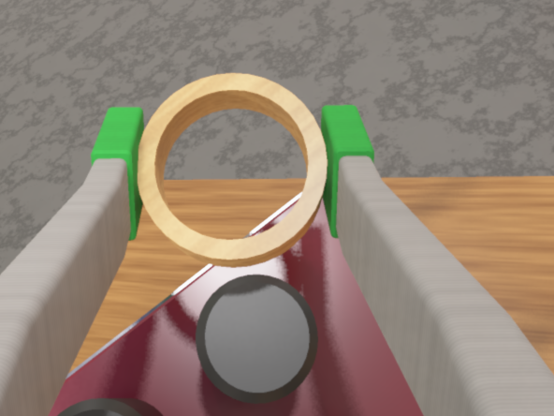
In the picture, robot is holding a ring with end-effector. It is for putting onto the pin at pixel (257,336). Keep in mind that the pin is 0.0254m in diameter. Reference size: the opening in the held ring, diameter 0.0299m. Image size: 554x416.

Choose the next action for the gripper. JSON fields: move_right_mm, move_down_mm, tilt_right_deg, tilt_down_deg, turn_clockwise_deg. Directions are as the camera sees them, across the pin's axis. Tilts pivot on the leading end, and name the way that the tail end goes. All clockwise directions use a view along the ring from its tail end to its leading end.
{"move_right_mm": 4.7, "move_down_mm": 30.7, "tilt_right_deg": 4, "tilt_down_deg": -1, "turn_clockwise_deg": 0}
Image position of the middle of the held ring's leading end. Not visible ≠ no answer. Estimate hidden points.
(234, 176)
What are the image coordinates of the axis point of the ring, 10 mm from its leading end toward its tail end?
(231, 164)
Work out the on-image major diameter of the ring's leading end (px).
178
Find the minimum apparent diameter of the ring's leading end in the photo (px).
173
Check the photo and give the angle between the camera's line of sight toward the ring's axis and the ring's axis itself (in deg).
14.8
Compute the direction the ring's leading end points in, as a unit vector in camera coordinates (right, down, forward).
[0.06, 0.38, 0.92]
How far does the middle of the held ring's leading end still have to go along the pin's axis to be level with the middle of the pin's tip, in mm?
Hard to tell from nearly end-on: about 2 to 20 mm. A look from the side would settle it.
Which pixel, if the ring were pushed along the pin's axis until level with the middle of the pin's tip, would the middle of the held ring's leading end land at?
(234, 188)
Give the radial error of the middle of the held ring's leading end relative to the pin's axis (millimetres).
31
